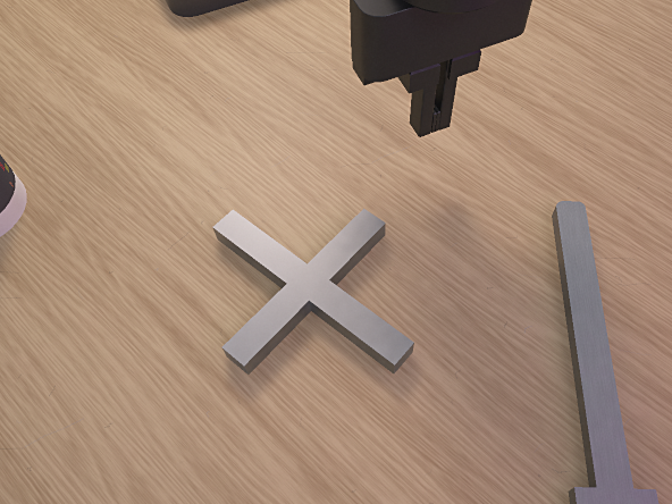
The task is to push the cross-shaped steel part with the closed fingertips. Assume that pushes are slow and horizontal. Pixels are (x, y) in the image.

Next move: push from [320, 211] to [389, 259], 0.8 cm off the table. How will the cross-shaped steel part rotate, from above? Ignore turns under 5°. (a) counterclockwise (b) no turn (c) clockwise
c
